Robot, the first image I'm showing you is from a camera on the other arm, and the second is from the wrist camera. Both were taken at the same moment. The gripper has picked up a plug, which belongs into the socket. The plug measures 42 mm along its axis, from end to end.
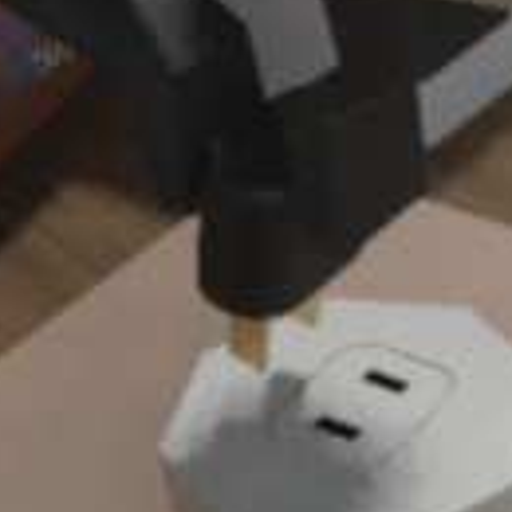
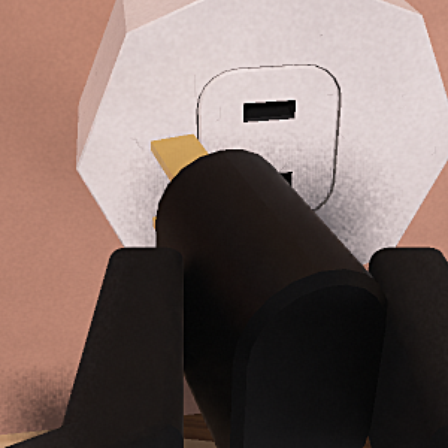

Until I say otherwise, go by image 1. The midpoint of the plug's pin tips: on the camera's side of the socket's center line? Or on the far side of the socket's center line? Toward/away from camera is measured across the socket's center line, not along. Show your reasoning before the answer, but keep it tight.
Image 1: leading end at (274, 340), socket at (361, 404)
Image 2: leading end at (171, 179), socket at (268, 147)
Let g be the gap along the axis, d the offset away from image 1's camera, and s the offset to the right in image 1
s ≈ -11.8 mm
In image 1 it looks 11.7 mm out along the axis: 0.76 g + 0.66 d + 0.02 s = 11.7
In image 2 it looks -1.1 mm out along the axis: 0.54 g - 0.79 d - 0.29 s = -1.1
Solving: g = 6.7 mm, d = 10.3 mm
Final answer: Far side

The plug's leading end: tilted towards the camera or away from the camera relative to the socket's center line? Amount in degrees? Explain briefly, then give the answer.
If it were straight, the plug would be seen about 52° from end-on
It's seen about 44° from end-on
Its tail end leans 52 - 44 = 8° towards the camera, so its leading end points away from the camera
Final answer: Away, 8°

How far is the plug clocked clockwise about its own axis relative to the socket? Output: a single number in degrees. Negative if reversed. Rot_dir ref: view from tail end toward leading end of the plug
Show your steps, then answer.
Across its leading end, its midline runs from (258, 331) to (290, 350)
Matched to the socket, that would run from (257, 331) to (291, 350)
So it's rolled about 1° clockwise
Final answer: 1

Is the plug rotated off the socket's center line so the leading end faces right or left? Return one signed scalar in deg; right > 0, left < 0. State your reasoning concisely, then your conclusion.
Leading end at (274, 340)
30 mm back along its center line: (288, 199)
If it were straight, that would be at (248, 182)
The difference has a component of 37.6 px right
At about 7.14 px/mm, that's 37.6 / 7.14 = 5.3 mm
Its tail end leans asin(5.3 / 30) = 10° that way, so its leading end points left
Final answer: -10

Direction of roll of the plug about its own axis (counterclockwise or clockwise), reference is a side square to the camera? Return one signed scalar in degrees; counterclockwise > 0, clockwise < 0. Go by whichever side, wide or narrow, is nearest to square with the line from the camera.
-34
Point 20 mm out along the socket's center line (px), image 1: (349, 304)
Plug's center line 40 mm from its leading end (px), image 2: (302, 384)
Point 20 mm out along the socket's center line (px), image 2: (300, 224)
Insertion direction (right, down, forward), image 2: [-0.11, -0.43, 0.90]
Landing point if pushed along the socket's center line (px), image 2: (167, 155)
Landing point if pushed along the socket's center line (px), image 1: (279, 373)
